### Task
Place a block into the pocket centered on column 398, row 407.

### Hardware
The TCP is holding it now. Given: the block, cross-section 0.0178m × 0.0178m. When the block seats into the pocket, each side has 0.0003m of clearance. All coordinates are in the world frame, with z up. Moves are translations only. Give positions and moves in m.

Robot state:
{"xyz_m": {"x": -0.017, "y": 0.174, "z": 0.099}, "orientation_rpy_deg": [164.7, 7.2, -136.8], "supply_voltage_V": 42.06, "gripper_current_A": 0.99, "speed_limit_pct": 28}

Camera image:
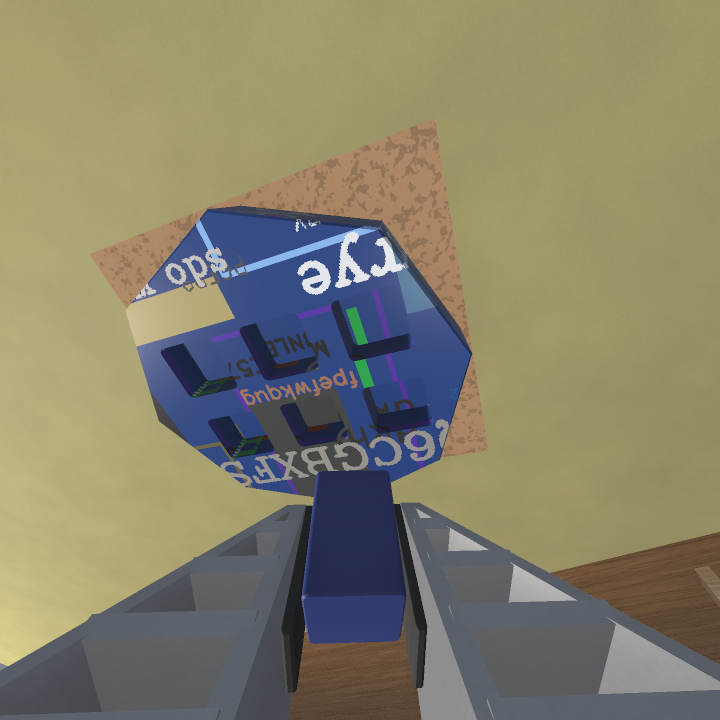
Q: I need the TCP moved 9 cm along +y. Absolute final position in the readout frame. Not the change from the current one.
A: {"x": -0.017, "y": 0.264, "z": 0.099}
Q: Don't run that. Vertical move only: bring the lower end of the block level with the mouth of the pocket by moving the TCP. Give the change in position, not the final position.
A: {"x": 0.000, "y": 0.000, "z": -0.025}
